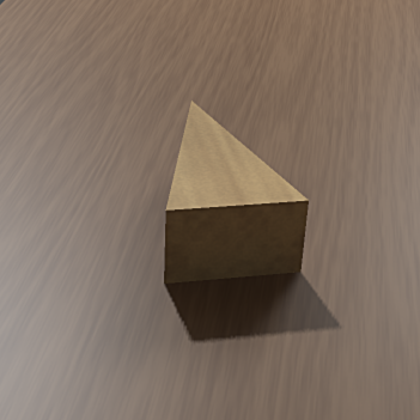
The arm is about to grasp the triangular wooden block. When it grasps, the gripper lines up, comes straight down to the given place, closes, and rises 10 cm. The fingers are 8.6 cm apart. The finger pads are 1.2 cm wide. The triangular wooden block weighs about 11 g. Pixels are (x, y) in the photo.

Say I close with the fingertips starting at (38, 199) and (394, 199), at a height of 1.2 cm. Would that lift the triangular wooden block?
Yes.
